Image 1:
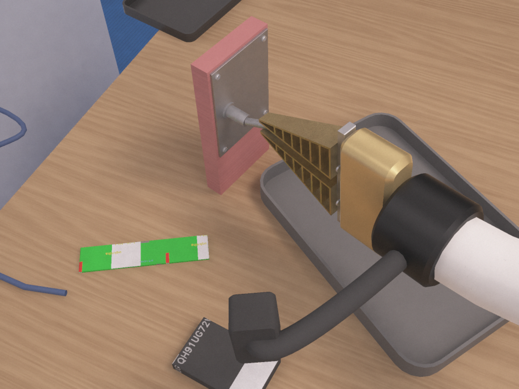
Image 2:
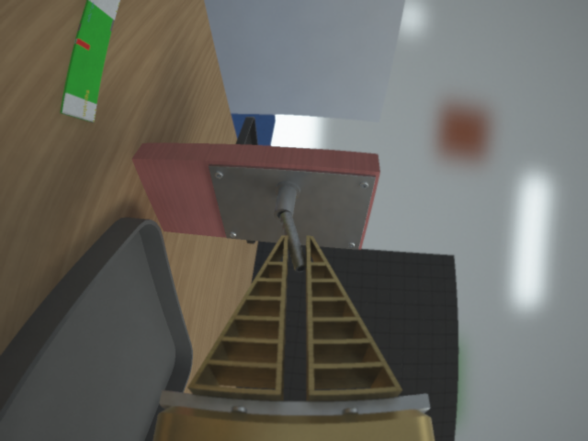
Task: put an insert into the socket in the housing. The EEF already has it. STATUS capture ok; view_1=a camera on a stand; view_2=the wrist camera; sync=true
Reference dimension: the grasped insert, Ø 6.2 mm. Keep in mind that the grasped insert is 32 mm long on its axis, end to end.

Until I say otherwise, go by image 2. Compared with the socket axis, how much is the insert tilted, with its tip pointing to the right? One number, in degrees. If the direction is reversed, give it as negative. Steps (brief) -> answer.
Tip at (285, 215)
30 mm back along its center line: (300, 266)
If it were straight, that would be at (277, 265)
The difference has a component of 23.4 px to the right
At about 2.21 px/mm, that's 23.4 / 2.21 = 10.6 mm
Its rear end leans asin(10.6 / 30) = 21° that way, so its tip points to the left
Answer: -21

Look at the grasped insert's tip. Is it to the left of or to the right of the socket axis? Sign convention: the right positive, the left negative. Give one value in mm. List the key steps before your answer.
Tip at (285, 215), socket at (283, 215)
Gap along the axis ≈ 1.2 mm
Pushed straight in, it lands at (285, 214)
Its miss has a component of 2.2 px to the right
Scale that way ≈ 1.96 px/mm
Offset = 2.2 / 1.96 = 1.1 mm
Answer: 1.1

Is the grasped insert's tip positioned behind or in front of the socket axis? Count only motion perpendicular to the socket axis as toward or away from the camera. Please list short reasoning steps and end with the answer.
Image 2: tip at (285, 215), socket at (283, 215)
Image 1: tip at (247, 121), socket at (247, 120)
Let g be the gap along the axis, d the offset away from image 2's camera, and s the offset to the right in image 2
s ≈ 1.1 mm
In image 2 it looks -0.1 mm out along the axis: 0.76 g + 0.65 d = -0.1
In image 1 it looks 0.3 mm across the axis (down is positive): -0.72 d - 0.69 s = 0.3
Solving: g = 1.1 mm, d = -1.5 mm
Answer: in front

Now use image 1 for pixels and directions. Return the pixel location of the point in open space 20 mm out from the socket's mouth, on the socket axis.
(268, 132)

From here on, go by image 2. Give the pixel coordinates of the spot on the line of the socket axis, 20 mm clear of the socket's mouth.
(277, 247)

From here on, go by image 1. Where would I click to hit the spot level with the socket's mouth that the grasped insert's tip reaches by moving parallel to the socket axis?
(246, 120)
